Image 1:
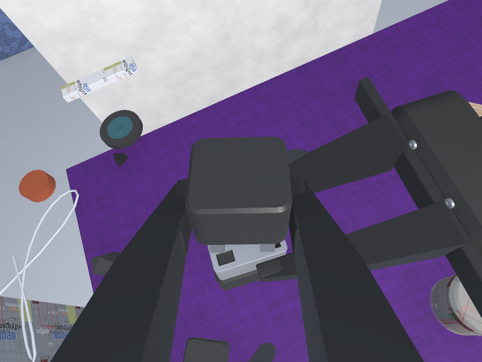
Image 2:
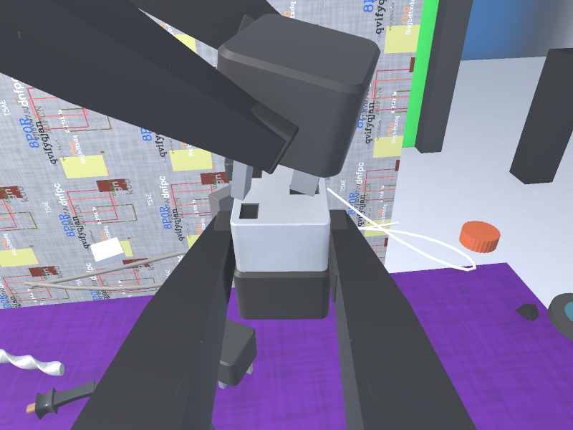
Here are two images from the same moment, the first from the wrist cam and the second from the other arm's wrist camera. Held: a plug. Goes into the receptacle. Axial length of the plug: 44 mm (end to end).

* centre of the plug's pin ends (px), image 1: [242, 229]
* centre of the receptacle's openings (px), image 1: [242, 231]
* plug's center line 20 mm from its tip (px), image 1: [240, 206]
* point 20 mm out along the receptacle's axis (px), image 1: [240, 216]
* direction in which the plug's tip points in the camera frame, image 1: [0.03, 0.60, 0.80]
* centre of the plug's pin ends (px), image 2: [281, 183]
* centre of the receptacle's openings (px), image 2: [281, 189]
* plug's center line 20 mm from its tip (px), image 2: [291, 128]
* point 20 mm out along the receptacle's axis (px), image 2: [279, 133]
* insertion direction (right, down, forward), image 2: [0.02, 0.77, 0.63]
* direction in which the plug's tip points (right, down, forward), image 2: [-0.16, 0.72, 0.67]
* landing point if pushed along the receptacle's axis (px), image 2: [281, 189]
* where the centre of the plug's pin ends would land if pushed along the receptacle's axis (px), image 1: [242, 231]
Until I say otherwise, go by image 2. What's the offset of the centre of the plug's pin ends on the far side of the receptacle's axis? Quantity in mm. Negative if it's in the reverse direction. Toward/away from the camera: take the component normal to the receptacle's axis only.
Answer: 0.0
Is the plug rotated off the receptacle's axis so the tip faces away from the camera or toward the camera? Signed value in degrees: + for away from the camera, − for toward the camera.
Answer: 4
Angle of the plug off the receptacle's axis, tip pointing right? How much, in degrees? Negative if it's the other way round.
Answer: -10
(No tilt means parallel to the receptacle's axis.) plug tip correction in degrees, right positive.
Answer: 10
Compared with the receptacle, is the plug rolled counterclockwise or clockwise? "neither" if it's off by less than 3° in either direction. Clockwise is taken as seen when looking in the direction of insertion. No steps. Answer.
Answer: clockwise
